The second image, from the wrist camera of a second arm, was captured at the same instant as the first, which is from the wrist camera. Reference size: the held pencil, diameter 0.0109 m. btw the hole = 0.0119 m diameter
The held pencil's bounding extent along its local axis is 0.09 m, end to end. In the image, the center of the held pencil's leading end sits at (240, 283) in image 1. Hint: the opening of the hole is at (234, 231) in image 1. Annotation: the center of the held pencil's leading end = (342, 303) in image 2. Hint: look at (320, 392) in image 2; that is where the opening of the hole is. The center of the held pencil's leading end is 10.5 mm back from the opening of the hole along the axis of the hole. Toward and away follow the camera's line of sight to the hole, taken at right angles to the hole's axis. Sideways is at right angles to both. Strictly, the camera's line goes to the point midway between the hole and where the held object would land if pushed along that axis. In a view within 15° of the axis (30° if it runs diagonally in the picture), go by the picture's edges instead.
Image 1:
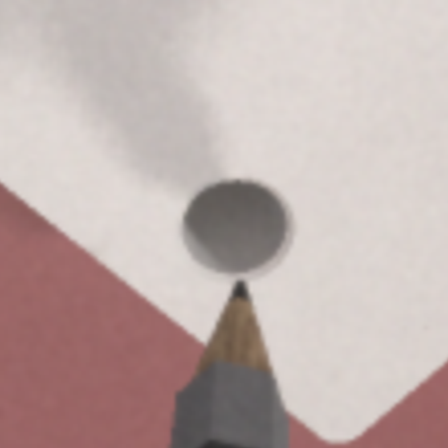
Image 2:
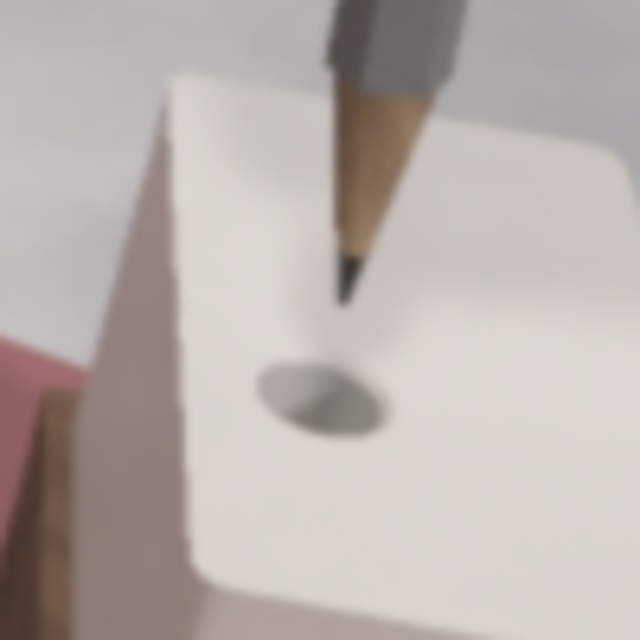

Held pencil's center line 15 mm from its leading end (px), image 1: (235, 358)
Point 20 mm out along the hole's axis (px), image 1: (251, 320)
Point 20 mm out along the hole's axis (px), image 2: (380, 217)
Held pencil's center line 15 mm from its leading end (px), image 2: (370, 157)
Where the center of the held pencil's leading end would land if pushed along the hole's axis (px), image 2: (311, 394)
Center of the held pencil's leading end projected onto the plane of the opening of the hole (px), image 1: (232, 238)
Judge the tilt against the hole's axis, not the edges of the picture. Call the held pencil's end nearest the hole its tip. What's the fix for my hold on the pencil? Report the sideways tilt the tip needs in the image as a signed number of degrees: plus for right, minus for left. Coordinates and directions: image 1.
-7°
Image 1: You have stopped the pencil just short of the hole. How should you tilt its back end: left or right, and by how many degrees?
Right, 7°
